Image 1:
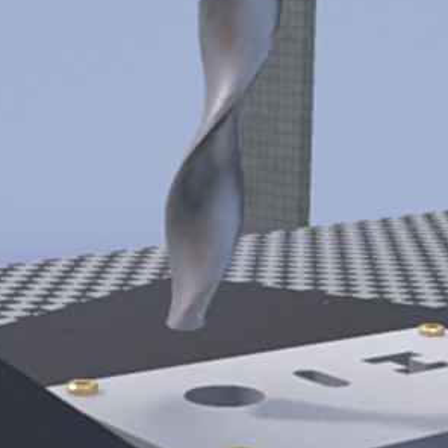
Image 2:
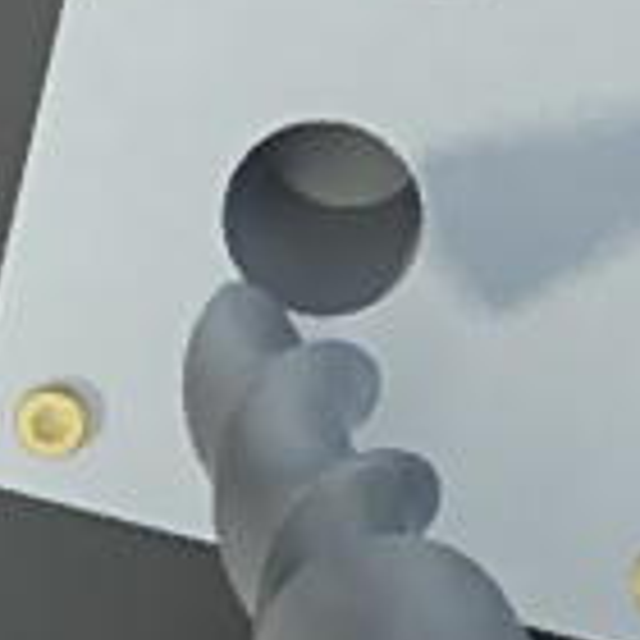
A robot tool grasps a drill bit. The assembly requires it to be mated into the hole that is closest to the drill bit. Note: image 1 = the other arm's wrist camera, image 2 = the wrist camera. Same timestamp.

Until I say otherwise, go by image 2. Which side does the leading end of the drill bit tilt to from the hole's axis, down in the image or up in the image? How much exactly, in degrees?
down, 5 degrees
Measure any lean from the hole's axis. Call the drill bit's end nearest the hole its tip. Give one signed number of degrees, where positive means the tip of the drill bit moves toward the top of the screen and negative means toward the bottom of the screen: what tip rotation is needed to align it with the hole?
5
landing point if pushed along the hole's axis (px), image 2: [282, 312]
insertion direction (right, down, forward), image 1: [-0.03, 0.94, 0.35]
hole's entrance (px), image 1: [224, 395]
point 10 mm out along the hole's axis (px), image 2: [313, 257]
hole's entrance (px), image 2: [322, 219]
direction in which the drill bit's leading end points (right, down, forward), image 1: [-0.20, 0.91, 0.36]
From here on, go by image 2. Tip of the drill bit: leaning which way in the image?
Left
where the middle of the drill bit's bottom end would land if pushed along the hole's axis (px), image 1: [186, 400]
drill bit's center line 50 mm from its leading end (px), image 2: [345, 557]
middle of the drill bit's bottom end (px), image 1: [185, 322]
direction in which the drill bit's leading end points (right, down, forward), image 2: [-0.08, -0.23, 0.97]
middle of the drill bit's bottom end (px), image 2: [268, 364]
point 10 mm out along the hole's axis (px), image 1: [225, 333]
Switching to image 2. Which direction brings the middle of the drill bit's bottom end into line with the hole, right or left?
right
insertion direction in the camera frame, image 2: [0.07, -0.31, 0.95]
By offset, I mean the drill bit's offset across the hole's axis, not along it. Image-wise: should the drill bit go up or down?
Up
